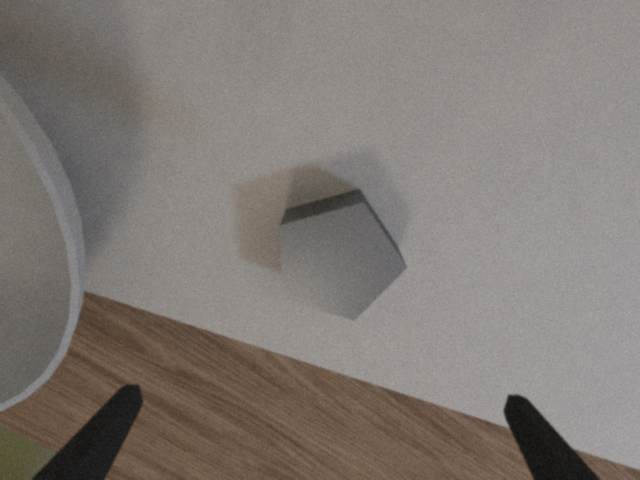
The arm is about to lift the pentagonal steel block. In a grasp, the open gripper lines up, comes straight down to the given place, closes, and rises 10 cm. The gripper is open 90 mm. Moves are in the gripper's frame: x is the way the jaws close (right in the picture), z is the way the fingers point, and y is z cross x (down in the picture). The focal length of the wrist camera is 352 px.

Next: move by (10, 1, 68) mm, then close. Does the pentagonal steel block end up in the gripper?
No.
